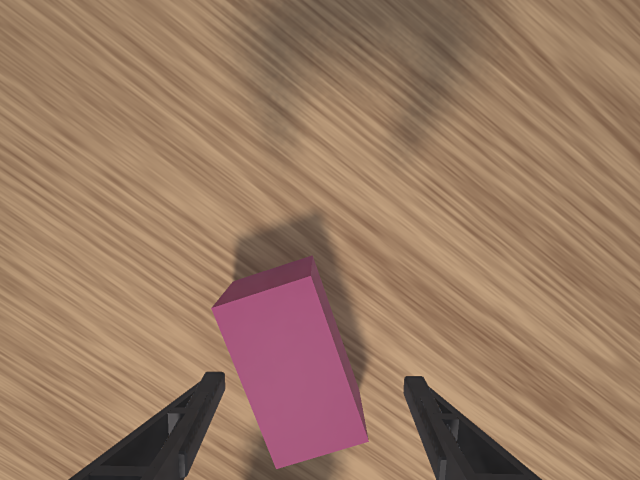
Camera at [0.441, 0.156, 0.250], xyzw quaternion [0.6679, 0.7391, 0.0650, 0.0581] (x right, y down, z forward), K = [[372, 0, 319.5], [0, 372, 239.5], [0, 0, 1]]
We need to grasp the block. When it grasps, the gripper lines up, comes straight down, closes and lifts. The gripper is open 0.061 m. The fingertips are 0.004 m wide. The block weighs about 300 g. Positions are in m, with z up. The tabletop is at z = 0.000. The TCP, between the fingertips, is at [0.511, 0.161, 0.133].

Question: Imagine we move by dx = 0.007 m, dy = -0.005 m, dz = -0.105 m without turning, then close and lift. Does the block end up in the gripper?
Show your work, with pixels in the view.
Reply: Open fingertips: [259, 298] and [356, 300]
Their height above the table: 0.028 m
Way in: a finger hits the block at [240, 307].
Answer: No.
